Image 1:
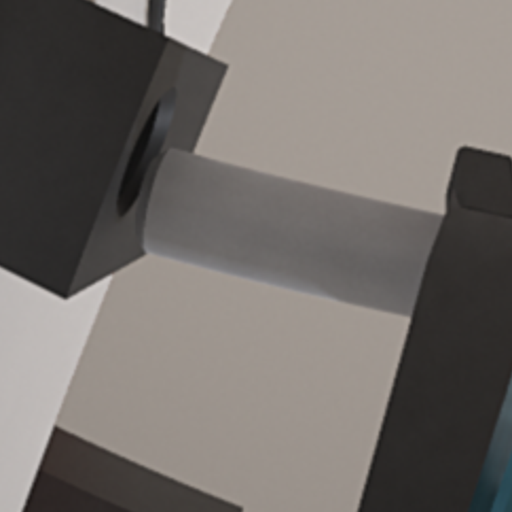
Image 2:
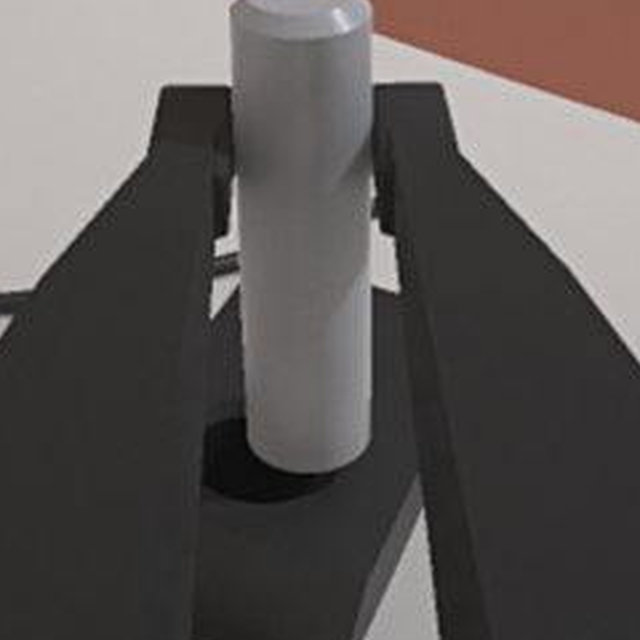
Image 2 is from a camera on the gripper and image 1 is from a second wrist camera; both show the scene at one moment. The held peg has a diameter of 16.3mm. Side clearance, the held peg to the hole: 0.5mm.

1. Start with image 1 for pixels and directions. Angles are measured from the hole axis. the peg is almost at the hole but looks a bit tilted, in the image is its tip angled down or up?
its tip is angled down.
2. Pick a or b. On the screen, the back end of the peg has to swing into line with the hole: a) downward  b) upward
a
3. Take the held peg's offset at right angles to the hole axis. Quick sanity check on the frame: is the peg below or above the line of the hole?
Below
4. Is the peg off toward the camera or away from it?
away
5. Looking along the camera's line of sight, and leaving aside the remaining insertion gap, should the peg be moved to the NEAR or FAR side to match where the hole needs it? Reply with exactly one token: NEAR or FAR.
NEAR
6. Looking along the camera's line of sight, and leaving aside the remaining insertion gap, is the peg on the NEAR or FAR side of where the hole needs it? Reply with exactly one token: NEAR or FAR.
FAR
